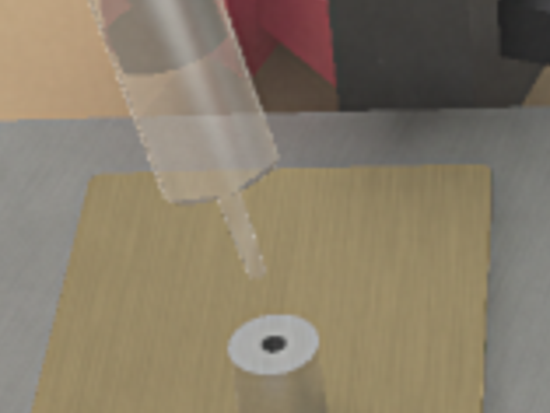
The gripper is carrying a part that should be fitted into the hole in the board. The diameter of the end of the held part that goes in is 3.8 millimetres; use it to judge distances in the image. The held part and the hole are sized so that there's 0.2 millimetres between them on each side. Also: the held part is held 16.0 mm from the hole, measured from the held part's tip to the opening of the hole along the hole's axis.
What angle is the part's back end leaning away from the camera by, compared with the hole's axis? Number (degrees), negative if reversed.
14
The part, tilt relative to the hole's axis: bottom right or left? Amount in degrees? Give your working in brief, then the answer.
Bottom at [257, 274]
30 mm back along its center line: [194, 103]
If it were straight, that would be at [236, 118]
The difference has a component of 40.2 px left
At about 6.79 px/mm, that's 40.2 / 6.79 = 5.9 mm
Its back end leans asin(5.9 / 30) = 11° that way, so its bottom points right
Answer: 11° right
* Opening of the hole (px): [273, 344]
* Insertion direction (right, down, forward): [0.03, 0.80, 0.60]
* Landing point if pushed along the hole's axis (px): [268, 351]
